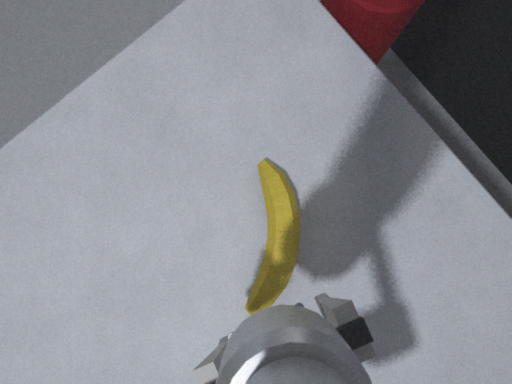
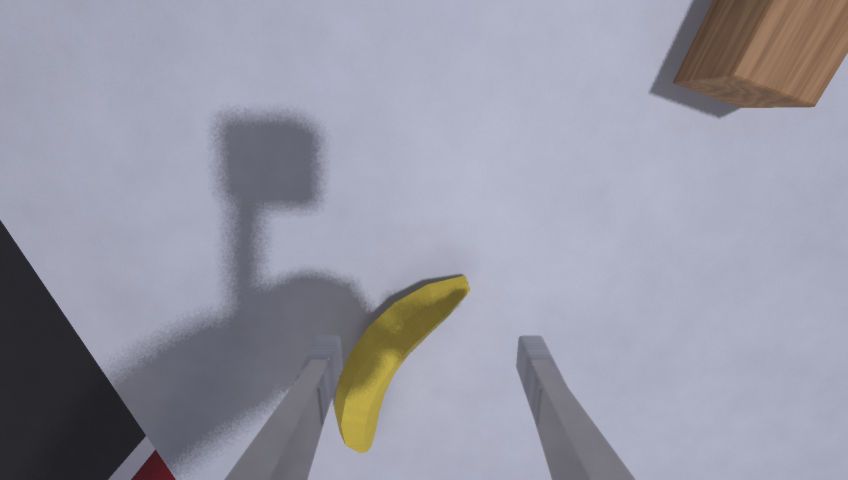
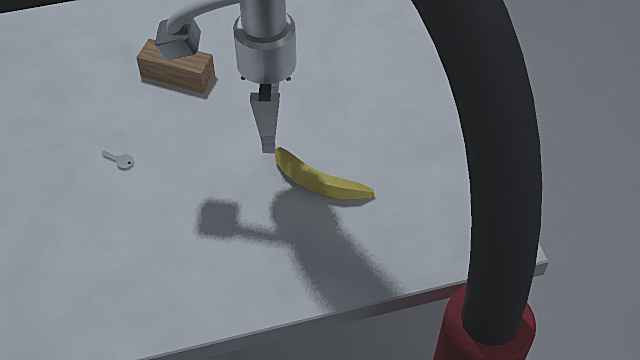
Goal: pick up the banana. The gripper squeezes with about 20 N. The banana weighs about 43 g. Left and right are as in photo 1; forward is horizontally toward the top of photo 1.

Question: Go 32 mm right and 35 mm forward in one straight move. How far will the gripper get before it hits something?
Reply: All the way
